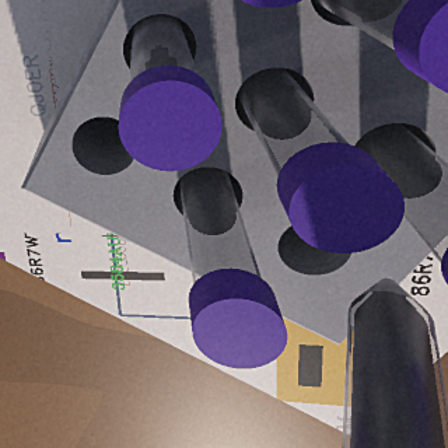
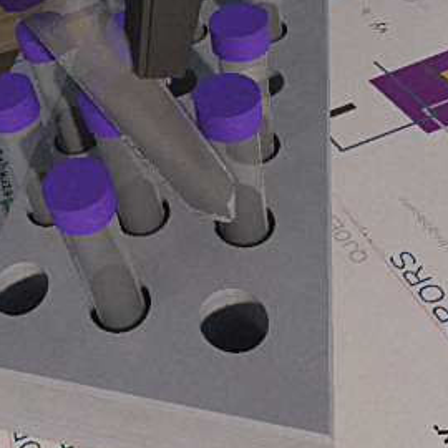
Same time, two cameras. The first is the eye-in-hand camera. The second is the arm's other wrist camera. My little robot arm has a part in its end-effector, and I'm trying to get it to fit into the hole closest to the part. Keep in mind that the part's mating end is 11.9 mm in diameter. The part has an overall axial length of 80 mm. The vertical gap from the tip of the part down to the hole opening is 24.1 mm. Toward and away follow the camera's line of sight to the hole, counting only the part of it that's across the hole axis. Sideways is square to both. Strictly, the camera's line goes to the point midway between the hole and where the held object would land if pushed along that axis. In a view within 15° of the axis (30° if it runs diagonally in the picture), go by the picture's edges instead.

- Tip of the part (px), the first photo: (388,285)
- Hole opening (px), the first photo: (314,247)
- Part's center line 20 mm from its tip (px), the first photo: (392,359)
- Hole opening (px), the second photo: (233,319)
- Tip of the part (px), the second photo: (228,216)
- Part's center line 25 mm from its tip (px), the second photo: (175,151)
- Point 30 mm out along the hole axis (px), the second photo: (218,240)
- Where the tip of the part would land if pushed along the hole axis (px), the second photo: (238,279)
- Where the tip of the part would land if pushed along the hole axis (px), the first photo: (343,215)

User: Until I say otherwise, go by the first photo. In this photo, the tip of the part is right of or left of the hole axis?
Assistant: Right

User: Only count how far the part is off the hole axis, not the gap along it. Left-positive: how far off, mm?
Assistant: -9 mm

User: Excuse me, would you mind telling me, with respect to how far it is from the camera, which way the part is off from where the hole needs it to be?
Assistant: Too near the camera

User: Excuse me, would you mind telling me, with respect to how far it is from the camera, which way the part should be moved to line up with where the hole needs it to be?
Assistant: Farther from the camera

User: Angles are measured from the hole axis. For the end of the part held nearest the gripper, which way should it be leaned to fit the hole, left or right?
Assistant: right

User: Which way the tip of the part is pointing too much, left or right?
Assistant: It points too much to the right.

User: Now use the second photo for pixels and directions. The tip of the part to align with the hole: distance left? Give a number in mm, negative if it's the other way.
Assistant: 3
